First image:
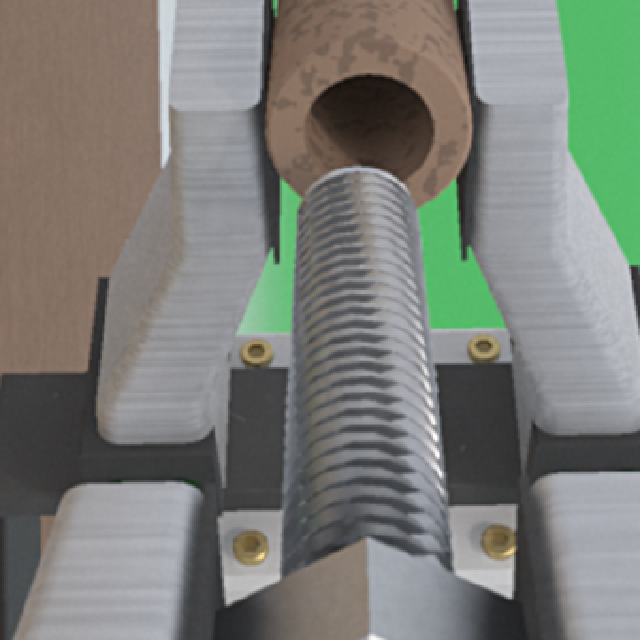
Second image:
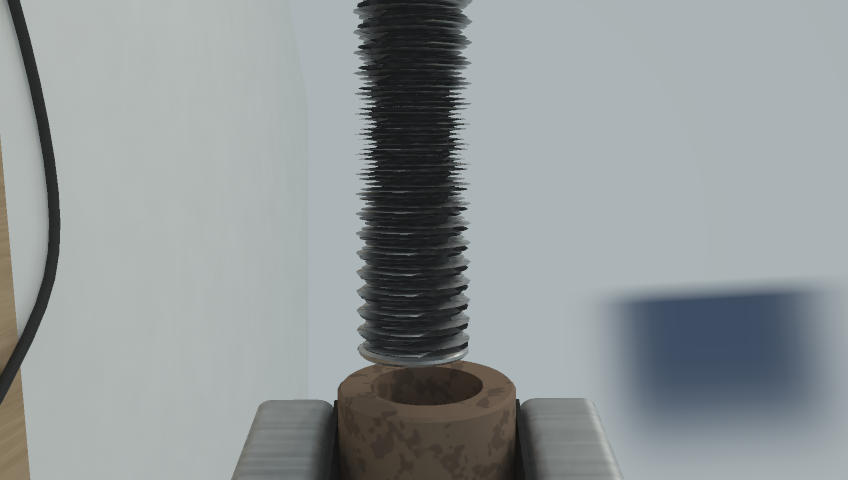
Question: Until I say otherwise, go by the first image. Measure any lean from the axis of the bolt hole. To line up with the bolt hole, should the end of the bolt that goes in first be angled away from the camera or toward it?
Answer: toward
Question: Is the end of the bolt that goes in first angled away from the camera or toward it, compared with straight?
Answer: away
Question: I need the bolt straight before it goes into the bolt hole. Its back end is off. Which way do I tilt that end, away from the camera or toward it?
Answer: Away from the camera.
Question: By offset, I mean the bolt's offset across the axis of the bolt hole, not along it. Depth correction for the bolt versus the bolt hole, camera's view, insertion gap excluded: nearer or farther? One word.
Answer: nearer
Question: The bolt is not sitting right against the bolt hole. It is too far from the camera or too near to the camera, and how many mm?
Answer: Too far from the camera, by 6.1 mm.
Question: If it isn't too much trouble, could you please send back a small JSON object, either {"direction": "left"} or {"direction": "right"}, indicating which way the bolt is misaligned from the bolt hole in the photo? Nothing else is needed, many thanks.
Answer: {"direction": "left"}
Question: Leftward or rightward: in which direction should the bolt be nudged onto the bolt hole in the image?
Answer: Rightward
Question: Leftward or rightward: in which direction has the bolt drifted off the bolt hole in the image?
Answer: Leftward
